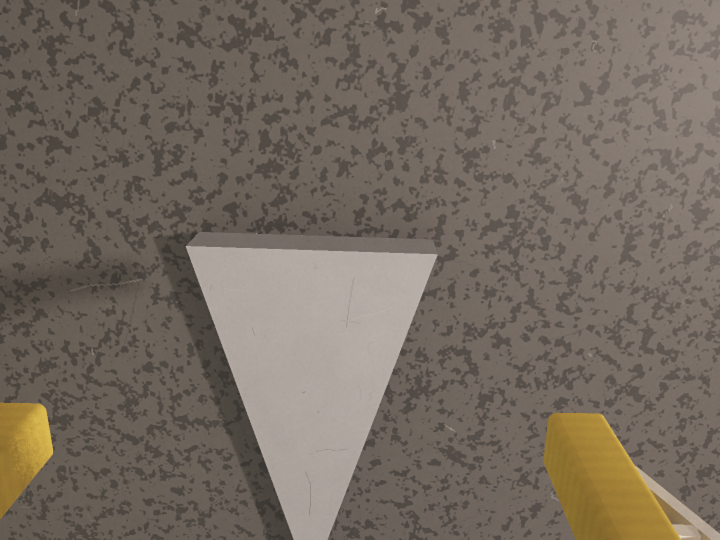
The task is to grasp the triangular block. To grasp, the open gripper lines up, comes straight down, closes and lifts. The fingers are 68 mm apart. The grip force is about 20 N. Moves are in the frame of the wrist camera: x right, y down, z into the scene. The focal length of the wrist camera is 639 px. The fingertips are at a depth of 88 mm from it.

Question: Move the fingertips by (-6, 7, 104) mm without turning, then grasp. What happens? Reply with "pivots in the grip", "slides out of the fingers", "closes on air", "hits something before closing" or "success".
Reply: success

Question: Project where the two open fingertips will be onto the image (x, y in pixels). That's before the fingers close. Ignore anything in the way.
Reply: (197, 366) and (424, 370)

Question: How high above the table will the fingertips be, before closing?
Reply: 9 mm
